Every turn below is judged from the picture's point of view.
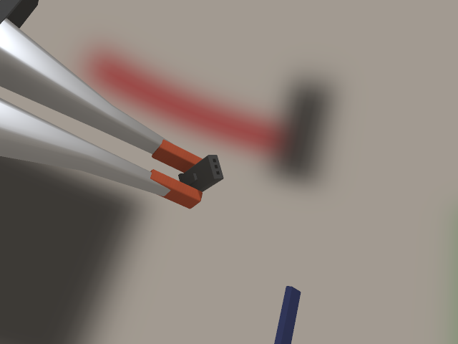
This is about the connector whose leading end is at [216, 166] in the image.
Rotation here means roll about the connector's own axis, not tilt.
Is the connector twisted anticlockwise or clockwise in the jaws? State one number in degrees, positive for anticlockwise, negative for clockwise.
31
